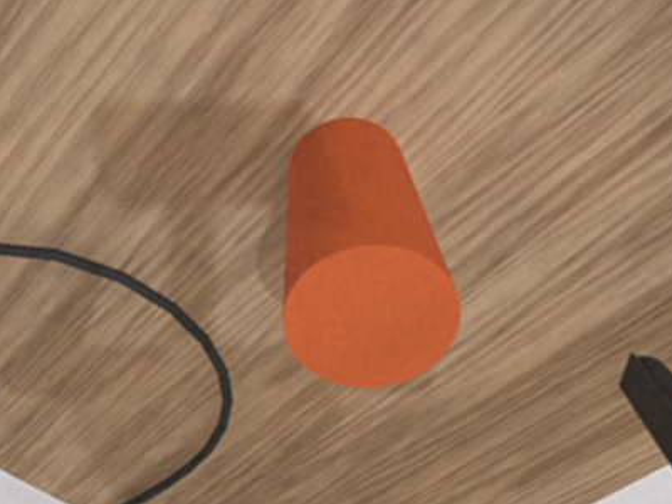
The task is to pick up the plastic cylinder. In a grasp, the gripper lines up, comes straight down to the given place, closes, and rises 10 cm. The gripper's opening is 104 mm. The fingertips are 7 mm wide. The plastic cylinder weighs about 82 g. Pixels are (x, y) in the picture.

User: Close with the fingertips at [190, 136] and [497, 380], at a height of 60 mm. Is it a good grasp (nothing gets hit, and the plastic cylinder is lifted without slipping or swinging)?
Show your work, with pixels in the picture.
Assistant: Way in: clear.
The fingers overlap it by 20 mm from their tips.
Width at the pads: 37 mm
Once gripped, the pads press on it head-on.
Weight: about 82 g
Center of mass: [356, 232], 1 mm horizontally from the middle of where it's gripped
The pads can hold that.
Answer: Yes
